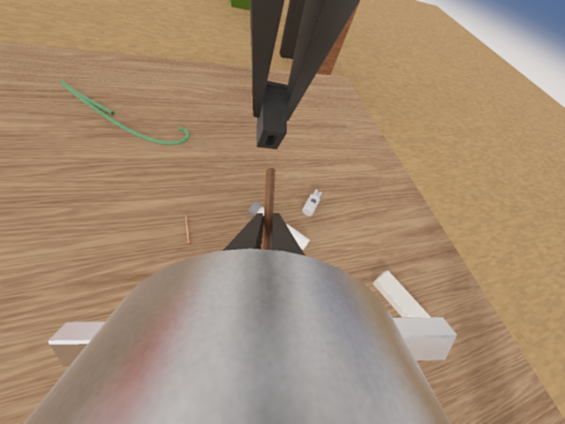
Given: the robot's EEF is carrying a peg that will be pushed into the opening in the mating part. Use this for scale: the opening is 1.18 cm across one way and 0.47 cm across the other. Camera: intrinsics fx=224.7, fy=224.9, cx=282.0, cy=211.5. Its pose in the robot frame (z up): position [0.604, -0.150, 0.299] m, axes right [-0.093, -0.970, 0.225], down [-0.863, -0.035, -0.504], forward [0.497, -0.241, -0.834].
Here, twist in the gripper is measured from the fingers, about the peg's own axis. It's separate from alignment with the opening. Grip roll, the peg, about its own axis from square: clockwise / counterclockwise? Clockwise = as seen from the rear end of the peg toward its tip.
Clockwise
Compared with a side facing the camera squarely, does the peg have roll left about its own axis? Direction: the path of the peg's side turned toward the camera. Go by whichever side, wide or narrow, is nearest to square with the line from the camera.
No
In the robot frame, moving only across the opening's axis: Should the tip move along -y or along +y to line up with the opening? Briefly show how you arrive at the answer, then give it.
Move right ≈ 0.1 mm, along [-0.07, -0.98, 0.18]
Move to the far side ≈ -5.2 mm, along [0.36, -0.19, -0.91]
y: 0.1 × -0.98 + -5.2 × -0.19 = 0.9 mm
Answer: +y
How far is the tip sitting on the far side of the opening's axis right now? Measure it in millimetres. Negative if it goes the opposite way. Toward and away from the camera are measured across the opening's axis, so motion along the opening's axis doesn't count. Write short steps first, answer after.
Tip at (270, 168), opening at (270, 141)
Gap along the axis ≈ 13.3 mm
Pushed straight in, it lands at (270, 145)
Its miss has a component of 4.5 px to the far side
Scale that way ≈ 0.86 px/mm
Offset = 4.5 / 0.86 = 5.2 mm
Answer: 5.2
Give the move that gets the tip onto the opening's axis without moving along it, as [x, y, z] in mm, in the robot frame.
[-1.9, 0.9, 4.8]
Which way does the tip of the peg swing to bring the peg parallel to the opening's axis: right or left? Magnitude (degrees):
Left, 2°
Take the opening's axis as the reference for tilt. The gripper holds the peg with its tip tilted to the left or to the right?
The tip is tilted to the right.
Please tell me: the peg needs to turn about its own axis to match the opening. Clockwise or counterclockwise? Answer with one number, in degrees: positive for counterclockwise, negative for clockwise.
-3
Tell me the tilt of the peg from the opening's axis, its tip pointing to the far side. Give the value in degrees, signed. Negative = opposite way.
-12
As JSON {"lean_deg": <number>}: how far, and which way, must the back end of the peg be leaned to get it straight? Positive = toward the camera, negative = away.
{"lean_deg": 12}
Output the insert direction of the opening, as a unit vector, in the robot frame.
[0.93, 0.00, 0.36]
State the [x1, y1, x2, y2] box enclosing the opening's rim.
[264, 135, 277, 146]
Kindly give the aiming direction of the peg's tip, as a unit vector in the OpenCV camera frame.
[0.05, -1.00, -0.05]
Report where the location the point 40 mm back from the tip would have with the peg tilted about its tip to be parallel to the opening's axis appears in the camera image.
(270, 244)
